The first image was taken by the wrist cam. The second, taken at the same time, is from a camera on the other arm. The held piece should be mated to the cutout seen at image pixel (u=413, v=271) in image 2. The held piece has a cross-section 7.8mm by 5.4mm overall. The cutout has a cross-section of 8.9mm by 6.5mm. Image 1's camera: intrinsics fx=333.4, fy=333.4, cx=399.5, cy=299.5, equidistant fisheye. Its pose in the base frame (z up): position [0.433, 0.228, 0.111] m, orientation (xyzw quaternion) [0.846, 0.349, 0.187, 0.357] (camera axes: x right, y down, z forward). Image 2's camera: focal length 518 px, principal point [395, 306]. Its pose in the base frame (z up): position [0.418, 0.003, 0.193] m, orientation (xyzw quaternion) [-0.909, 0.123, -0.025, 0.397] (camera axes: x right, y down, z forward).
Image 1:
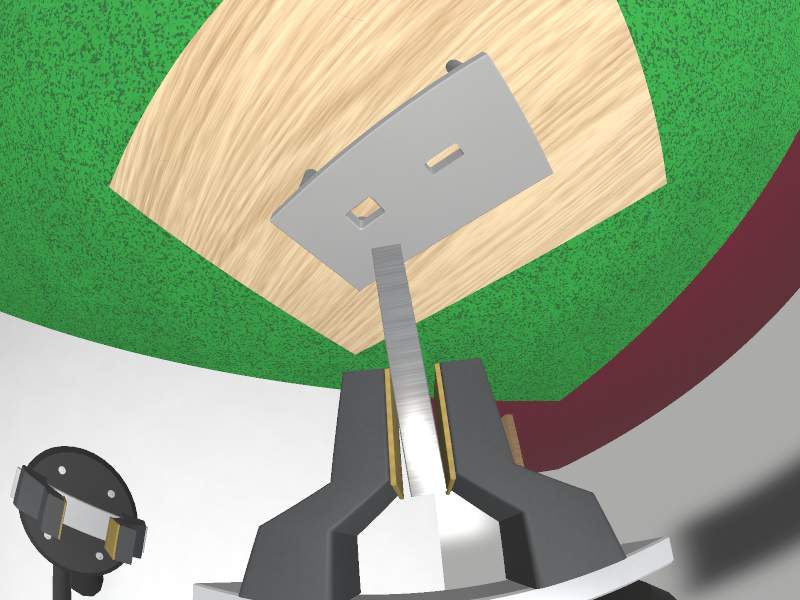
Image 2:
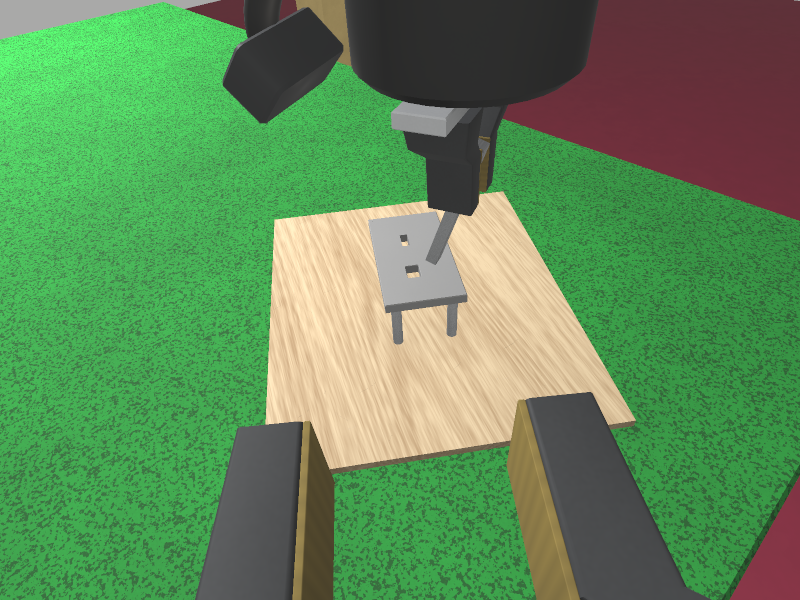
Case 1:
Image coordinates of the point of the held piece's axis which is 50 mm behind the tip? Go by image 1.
[420, 443]
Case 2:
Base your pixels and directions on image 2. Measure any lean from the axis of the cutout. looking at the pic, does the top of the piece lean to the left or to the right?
right
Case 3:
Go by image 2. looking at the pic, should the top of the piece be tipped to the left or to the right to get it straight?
left
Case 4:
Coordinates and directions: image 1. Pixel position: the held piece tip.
[386, 251]
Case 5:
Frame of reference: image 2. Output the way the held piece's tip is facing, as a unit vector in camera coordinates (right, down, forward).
[-0.25, 0.66, 0.70]
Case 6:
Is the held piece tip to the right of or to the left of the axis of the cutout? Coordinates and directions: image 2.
Right
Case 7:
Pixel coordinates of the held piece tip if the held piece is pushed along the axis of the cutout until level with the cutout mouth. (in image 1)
[385, 236]
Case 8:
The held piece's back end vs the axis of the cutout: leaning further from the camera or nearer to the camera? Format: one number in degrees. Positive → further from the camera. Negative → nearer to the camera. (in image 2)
-3
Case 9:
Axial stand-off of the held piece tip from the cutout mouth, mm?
6.8 mm
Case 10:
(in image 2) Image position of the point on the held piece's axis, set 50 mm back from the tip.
[470, 168]
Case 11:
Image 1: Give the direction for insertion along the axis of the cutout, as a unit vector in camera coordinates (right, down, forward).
[-0.07, -0.73, 0.67]
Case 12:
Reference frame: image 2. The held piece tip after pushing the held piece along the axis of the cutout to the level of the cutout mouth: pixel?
[433, 269]
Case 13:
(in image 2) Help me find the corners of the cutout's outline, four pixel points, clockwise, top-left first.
[405, 266], [418, 264], [421, 276], [408, 277]
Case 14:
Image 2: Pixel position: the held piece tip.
[433, 258]
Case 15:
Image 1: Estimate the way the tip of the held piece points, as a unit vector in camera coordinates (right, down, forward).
[-0.16, -0.89, 0.42]
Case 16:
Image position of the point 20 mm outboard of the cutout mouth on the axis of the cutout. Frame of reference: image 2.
[412, 237]
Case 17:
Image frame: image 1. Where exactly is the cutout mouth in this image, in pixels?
[365, 213]
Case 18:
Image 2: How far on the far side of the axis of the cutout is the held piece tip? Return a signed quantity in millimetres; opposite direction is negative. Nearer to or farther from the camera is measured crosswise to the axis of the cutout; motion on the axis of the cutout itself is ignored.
0.9
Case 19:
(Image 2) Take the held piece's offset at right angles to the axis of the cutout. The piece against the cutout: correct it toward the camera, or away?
toward the camera
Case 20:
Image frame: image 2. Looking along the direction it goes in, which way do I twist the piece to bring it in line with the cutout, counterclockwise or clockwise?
Twist it 33° counterclockwise.
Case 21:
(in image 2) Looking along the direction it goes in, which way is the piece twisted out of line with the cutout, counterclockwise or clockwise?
It's twisted 33° clockwise out of line.
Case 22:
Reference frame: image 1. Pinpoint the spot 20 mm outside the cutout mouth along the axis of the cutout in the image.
[364, 261]
